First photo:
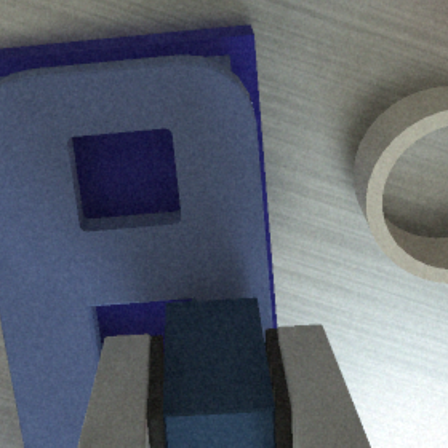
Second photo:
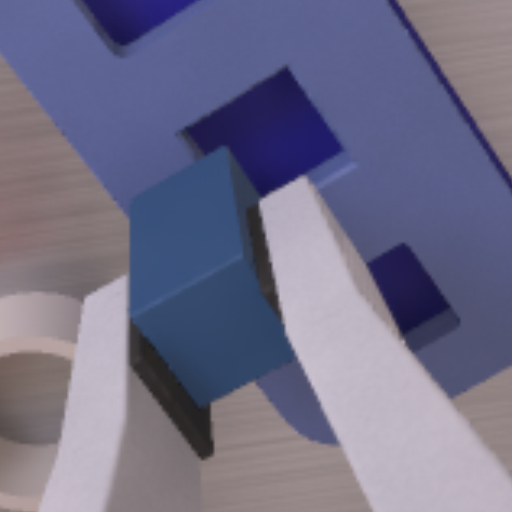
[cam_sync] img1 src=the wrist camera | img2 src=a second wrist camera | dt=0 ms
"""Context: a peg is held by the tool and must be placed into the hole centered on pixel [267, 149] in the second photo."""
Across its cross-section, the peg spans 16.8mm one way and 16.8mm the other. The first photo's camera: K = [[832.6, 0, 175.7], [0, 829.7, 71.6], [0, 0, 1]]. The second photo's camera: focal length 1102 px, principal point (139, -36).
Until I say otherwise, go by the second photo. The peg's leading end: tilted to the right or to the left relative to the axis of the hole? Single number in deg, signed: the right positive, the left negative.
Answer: 1

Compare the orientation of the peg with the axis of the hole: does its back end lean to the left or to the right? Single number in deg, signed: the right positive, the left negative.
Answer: -1

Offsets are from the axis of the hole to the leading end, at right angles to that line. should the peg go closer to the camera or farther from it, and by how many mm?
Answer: closer to the camera, 7.3 mm

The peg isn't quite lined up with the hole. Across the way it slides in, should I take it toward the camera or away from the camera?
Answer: toward

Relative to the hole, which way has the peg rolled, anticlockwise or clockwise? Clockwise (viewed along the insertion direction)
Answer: Clockwise

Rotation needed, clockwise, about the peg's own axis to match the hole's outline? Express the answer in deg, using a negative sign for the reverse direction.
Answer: -2

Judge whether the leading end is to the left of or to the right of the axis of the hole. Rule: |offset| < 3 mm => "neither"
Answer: Left
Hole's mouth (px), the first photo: (147, 348)
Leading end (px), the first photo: (213, 338)
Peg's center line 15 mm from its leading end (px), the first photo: (217, 391)
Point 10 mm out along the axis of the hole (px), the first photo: (144, 381)
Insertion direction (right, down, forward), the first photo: [0.01, -0.28, 0.96]
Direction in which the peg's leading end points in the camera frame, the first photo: [0.00, -0.30, 0.96]
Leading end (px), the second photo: (206, 212)
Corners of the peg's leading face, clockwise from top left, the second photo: (130, 197), (225, 143), (281, 227), (188, 279)
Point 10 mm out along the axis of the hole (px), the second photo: (276, 181)
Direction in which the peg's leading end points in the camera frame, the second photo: [0.00, -0.29, 0.96]
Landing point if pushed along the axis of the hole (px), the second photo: (205, 205)
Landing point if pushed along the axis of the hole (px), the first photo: (213, 331)
